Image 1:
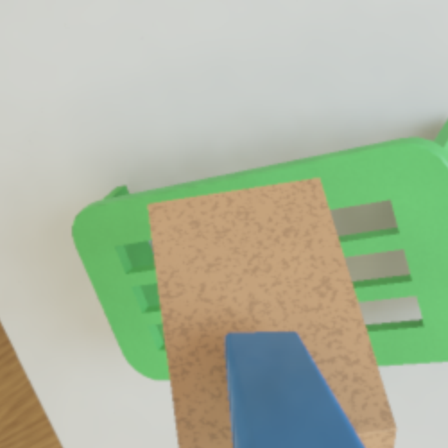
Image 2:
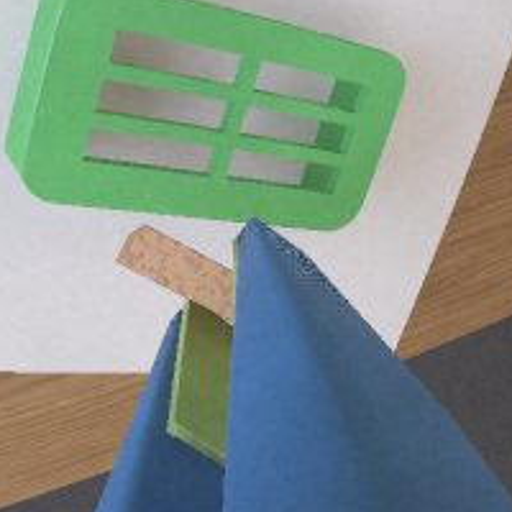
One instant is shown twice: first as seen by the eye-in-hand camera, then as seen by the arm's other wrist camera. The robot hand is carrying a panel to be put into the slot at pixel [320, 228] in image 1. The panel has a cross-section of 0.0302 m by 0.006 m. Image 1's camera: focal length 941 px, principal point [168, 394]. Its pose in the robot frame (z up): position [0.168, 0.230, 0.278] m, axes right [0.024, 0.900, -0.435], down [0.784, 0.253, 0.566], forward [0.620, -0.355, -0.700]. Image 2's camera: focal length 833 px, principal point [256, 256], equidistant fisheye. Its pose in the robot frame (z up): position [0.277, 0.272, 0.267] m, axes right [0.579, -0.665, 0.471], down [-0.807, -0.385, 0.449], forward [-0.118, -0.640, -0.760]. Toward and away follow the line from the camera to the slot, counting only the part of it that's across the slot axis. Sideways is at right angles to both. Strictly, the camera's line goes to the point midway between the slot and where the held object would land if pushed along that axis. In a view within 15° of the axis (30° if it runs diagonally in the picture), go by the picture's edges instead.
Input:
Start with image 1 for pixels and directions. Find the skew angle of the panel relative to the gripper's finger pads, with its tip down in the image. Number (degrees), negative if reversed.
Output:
-20

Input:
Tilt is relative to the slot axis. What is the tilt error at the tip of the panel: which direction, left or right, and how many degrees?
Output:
Left, 33°

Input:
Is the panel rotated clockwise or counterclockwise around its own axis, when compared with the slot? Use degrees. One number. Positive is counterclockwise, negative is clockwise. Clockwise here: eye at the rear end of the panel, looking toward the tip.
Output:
-18

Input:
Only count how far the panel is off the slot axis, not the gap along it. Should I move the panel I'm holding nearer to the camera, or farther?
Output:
I should move it farther.

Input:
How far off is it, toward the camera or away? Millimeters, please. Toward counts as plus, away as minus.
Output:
+8.8 mm

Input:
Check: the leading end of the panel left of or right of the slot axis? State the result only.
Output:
Left

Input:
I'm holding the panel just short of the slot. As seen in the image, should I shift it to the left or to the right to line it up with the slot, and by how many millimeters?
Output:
To the right, 15.6 mm
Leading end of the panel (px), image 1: [234, 203]
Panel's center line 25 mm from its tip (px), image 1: [256, 305]
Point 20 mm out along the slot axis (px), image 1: [285, 275]
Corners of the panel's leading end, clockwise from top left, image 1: [147, 203], [319, 177], [318, 203], [151, 229]
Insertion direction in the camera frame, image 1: [0.43, -0.57, 0.70]
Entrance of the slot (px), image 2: [154, 153]
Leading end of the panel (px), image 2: [188, 283]
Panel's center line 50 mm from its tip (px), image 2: [228, 294]
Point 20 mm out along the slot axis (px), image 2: [192, 189]
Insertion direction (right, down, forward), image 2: [-0.47, -0.45, 0.76]
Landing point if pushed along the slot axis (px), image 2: [142, 229]
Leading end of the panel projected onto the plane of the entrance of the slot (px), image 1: [284, 148]

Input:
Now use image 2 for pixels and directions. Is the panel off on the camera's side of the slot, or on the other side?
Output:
the other side

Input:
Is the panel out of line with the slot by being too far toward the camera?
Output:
No
